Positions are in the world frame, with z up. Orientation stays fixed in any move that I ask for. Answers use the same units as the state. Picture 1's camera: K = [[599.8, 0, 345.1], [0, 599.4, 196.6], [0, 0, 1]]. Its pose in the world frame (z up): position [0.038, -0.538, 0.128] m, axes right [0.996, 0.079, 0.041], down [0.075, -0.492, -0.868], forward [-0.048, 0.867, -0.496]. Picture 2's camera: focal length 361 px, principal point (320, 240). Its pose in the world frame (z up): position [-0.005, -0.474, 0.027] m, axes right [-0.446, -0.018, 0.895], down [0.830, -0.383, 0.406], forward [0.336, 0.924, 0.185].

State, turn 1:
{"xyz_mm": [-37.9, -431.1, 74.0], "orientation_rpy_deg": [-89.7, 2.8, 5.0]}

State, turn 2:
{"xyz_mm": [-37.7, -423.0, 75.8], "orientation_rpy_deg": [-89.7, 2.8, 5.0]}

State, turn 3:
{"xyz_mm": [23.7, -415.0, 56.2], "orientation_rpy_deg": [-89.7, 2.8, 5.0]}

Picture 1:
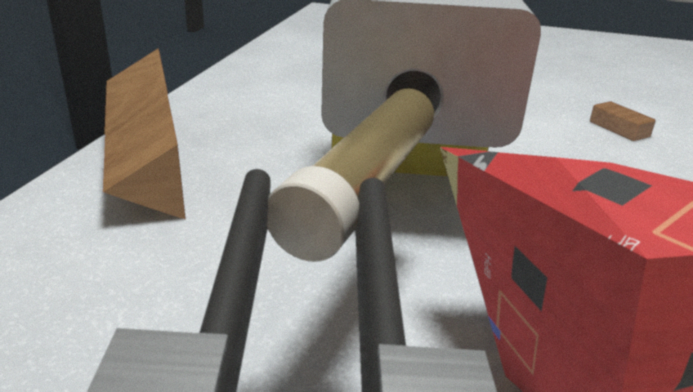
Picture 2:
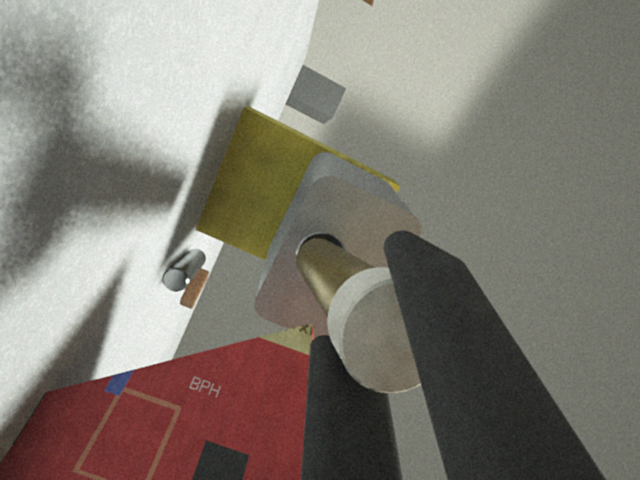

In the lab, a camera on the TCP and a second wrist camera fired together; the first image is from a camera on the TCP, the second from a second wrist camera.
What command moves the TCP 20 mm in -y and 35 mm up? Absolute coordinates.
[23.7, -435.0, 91.2]
